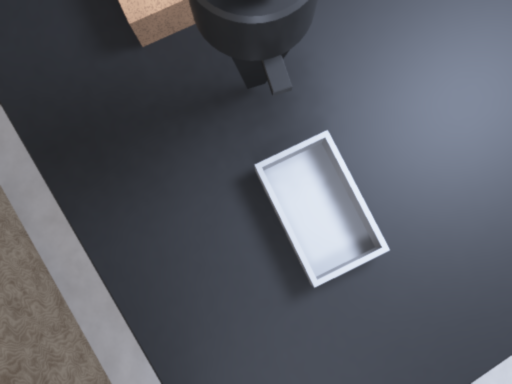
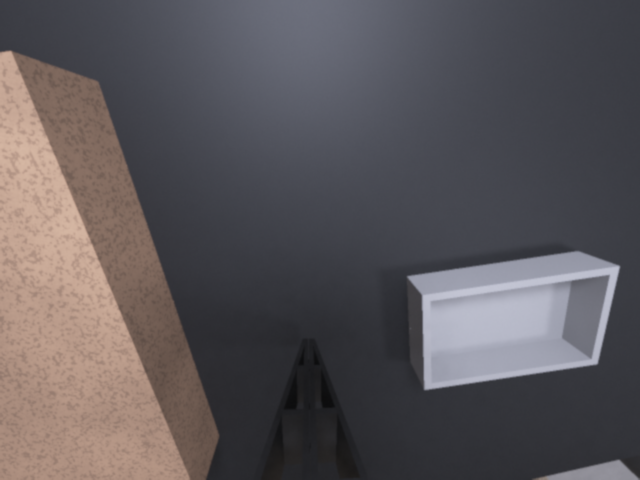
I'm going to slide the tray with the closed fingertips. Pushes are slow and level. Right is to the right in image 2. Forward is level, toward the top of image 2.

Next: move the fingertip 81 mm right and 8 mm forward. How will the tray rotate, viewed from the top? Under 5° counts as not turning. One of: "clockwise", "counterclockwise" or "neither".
neither

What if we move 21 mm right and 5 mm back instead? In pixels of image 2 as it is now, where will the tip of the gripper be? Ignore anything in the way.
(344, 354)

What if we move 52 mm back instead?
(309, 417)

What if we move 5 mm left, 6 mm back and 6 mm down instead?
(301, 350)

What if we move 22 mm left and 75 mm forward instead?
(261, 220)
